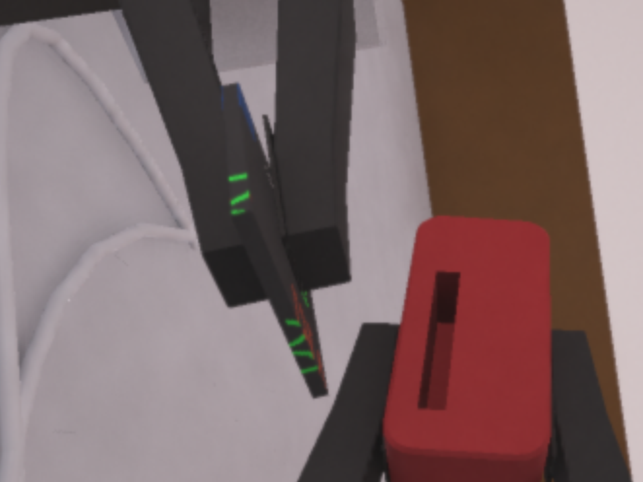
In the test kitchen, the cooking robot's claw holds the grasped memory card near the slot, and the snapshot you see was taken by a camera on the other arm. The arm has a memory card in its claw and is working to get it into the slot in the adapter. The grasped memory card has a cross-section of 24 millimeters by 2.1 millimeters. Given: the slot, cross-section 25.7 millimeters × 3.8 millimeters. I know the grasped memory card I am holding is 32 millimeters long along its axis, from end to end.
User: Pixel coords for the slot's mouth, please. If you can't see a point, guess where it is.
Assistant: (440, 335)
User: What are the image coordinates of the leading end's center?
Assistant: (310, 330)
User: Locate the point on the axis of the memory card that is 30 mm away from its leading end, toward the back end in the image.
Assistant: (240, 157)
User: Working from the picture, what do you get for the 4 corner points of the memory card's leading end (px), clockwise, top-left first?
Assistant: (294, 274), (307, 271), (329, 395), (313, 400)
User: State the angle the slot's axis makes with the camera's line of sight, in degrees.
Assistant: 39°
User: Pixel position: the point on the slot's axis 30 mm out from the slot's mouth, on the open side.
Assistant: (436, 168)
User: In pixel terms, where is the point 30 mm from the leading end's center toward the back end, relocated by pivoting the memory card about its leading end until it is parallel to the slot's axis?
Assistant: (266, 156)
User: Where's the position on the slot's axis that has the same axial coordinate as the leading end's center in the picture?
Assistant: (440, 328)
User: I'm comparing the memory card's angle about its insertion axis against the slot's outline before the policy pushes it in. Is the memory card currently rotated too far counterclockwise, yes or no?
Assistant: Yes.
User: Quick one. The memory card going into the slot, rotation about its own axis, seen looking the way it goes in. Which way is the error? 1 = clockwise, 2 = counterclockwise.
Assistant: 2
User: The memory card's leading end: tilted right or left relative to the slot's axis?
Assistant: right
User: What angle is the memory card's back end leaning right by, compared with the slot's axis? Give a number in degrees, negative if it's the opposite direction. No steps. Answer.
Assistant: -5
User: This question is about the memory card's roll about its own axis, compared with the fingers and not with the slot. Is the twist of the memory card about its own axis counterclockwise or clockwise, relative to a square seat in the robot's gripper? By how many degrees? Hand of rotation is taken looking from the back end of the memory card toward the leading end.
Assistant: 0°
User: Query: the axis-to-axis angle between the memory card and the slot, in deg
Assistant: 5°
